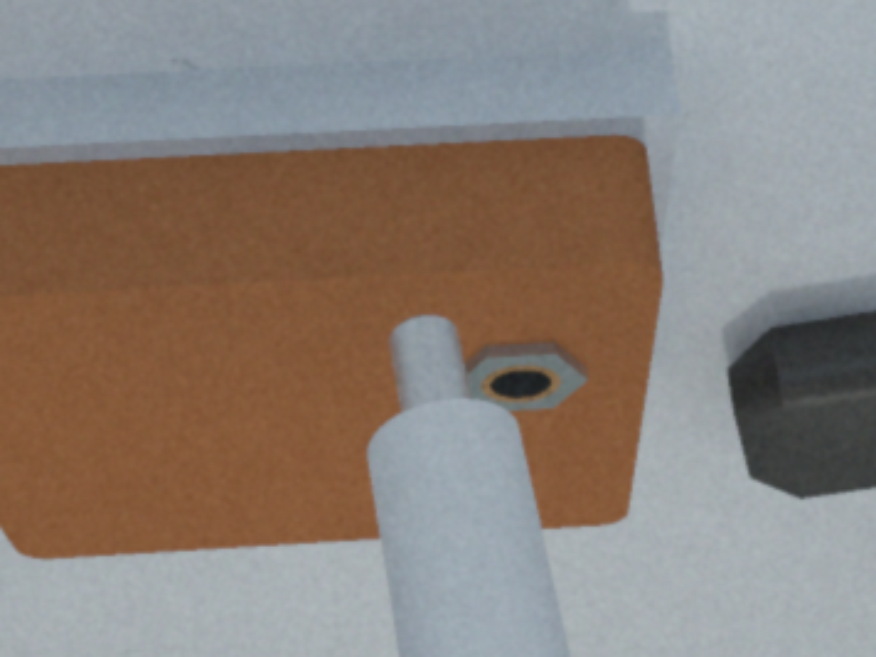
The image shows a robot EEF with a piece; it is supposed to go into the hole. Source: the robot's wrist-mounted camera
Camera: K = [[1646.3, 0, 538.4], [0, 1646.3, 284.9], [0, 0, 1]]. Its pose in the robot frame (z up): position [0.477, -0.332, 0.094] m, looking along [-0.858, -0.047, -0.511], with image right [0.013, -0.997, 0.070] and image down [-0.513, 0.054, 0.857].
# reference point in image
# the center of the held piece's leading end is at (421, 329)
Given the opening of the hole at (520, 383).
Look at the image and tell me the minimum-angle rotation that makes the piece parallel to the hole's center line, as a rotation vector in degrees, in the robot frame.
[-7, -8, 0]
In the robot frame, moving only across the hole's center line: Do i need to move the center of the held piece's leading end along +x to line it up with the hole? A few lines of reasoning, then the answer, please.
Move right ≈ 8.3 mm, along [0.01, -1.00, 0.00]
Move farther from the camera ≈ 24.8 mm, along [-1.00, -0.01, 0.00]
x: 8.3 × 0.01 + 24.8 × -1.0 = -24.7 mm
Answer: No
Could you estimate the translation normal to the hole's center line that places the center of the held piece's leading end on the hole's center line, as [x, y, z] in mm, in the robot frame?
[-24.7, -8.4, 0.0]
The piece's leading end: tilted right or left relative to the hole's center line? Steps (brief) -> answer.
Leading end at (421, 329)
20 mm back along its center line: (463, 547)
If it were straight, that would be at (431, 567)
The difference has a component of 34.3 px right
At about 13.8 px/mm, that's 34.3 / 13.8 = 2.5 mm
Its tail end leans asin(2.5 / 20) = 7° that way, so its leading end points left
Answer: Left
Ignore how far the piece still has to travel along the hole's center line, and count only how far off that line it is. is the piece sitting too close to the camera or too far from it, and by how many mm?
too close to the camera, 24.8 mm
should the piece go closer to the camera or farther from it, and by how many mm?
farther from the camera, 24.8 mm
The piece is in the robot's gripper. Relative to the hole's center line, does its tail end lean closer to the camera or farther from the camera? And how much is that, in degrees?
Closer, 8°
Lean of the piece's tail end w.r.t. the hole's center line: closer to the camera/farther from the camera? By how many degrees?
Closer, 8°
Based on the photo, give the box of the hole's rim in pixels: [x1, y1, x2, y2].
[490, 369, 551, 398]
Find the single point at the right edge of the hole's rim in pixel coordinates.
(551, 382)
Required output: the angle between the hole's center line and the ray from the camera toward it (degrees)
63°
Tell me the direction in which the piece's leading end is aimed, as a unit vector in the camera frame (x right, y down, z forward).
[-0.19, -0.77, 0.61]
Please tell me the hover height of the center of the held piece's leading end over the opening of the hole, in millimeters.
7.4 mm
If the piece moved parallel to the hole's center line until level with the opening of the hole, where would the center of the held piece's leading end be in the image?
(418, 250)
